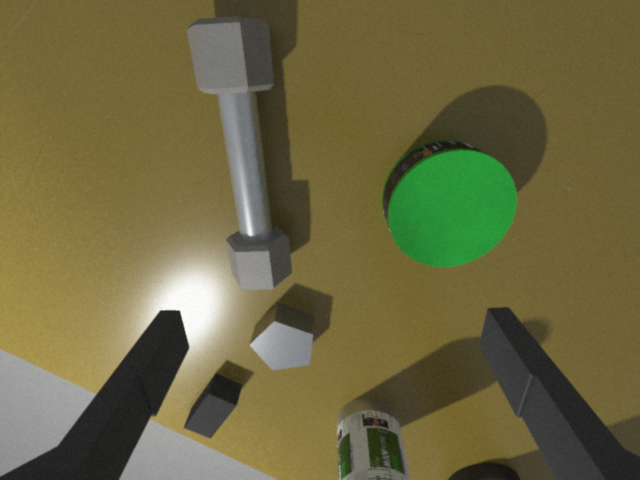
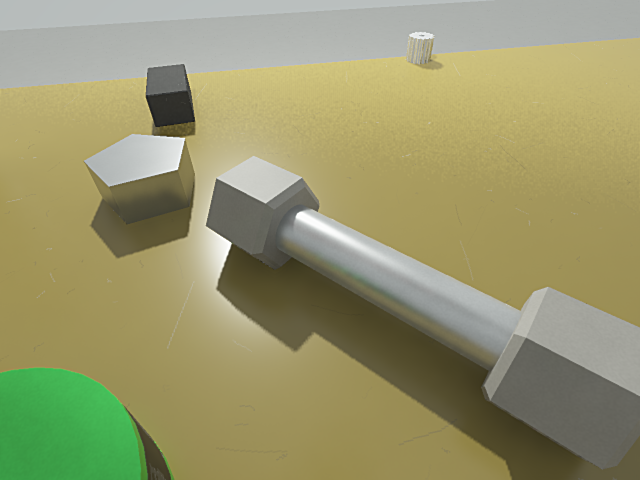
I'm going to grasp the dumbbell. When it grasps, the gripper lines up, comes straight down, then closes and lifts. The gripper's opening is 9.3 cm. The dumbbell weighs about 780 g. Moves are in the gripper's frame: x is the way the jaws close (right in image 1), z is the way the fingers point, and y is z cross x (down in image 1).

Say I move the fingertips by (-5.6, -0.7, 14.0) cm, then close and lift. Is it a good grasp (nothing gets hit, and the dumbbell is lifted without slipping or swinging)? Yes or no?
No

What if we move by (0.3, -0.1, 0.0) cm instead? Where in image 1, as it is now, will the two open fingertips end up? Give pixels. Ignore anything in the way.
(193, 325) and (492, 324)

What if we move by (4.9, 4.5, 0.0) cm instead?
(340, 423) and (597, 424)

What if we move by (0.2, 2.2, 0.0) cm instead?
(203, 378) and (476, 377)
